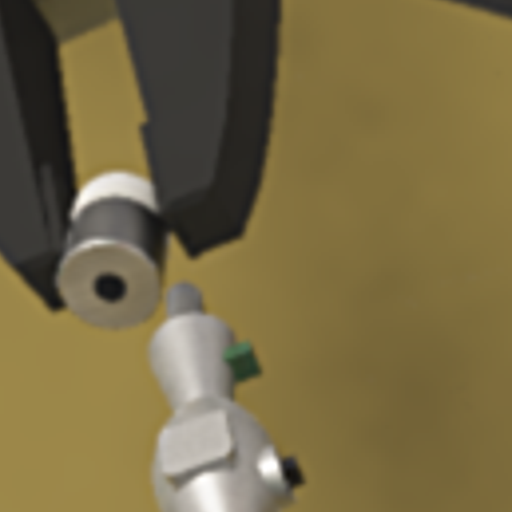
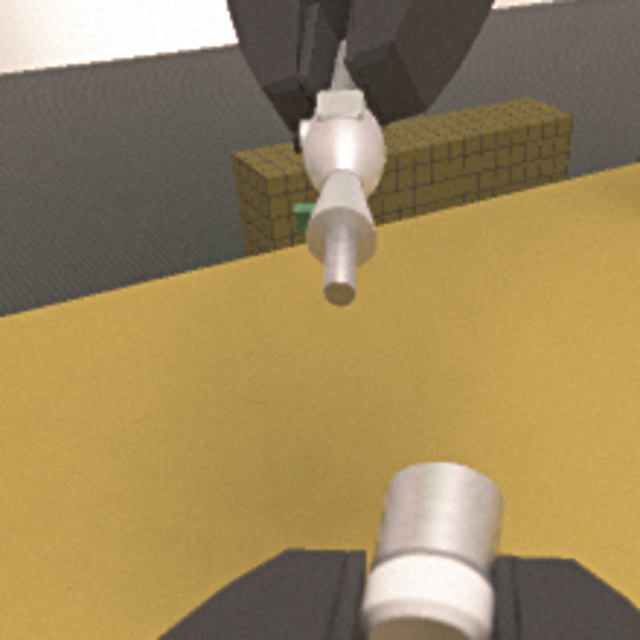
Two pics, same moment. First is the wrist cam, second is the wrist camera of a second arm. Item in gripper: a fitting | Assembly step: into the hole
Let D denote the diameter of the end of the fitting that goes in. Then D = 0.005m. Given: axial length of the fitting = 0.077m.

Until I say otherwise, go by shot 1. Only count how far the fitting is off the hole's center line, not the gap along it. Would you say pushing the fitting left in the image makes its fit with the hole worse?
No
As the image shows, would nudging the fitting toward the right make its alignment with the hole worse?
Yes
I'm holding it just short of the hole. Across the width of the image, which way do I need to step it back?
To the left.
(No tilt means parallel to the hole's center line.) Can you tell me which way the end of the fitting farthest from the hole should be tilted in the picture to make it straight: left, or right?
Left
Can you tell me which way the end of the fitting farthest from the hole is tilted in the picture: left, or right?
Right
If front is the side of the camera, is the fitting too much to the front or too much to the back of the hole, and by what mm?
Too much to the front, 20.0 mm.
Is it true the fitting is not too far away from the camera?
Yes
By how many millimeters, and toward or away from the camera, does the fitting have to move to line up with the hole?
20.0 mm away from the camera.
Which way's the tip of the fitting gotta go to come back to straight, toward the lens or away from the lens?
Toward
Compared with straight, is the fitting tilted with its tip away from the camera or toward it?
It's tilted with its tip away from the camera.
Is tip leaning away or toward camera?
away
